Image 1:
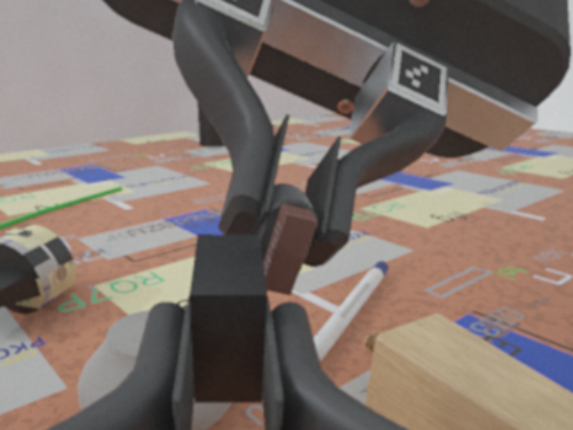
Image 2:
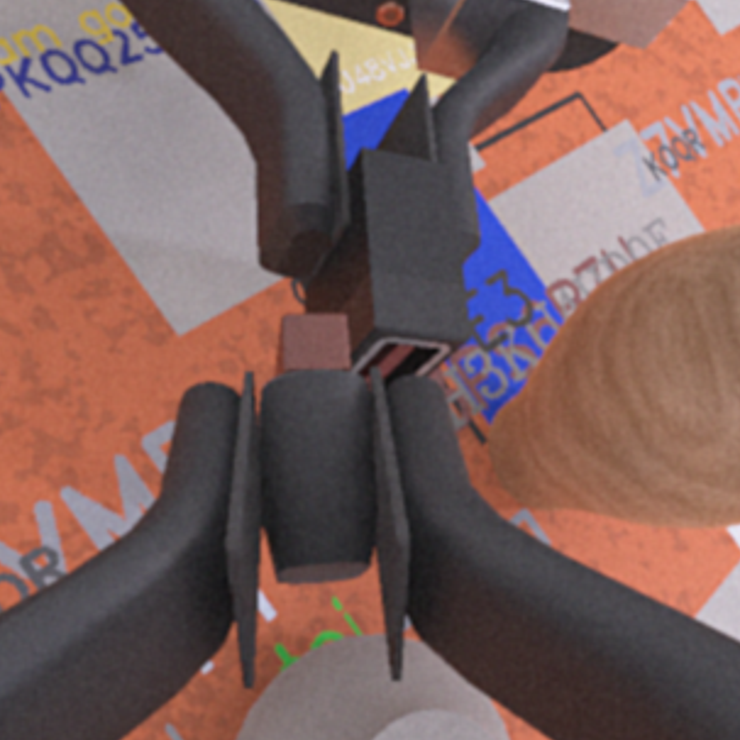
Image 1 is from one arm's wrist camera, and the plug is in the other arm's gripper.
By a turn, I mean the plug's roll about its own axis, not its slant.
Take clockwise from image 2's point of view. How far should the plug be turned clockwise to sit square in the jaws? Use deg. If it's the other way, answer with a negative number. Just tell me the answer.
-5.9

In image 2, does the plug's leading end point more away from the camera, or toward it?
Away

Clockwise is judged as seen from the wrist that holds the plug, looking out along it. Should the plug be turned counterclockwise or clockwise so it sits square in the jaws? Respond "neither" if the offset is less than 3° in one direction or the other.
Counterclockwise

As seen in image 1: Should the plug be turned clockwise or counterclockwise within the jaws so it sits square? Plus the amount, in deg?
5.9° clockwise
